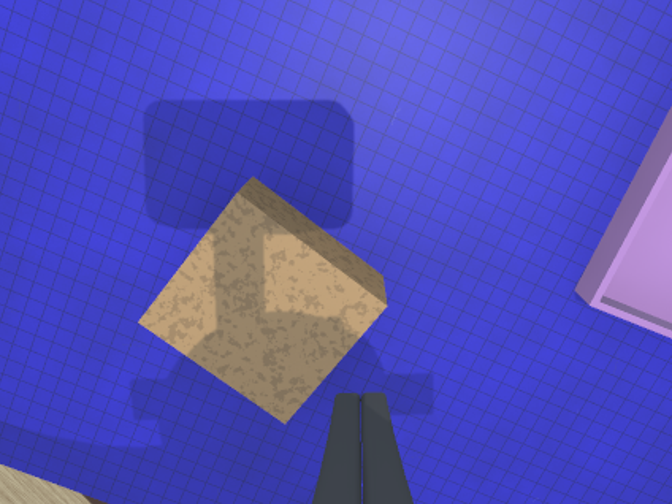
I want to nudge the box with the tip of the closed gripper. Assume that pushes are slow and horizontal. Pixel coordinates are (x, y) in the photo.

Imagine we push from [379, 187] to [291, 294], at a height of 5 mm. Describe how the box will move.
It slides, and turns clockwise by about 15° (seen from above).

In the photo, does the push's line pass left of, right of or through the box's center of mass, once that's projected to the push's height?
Right of it
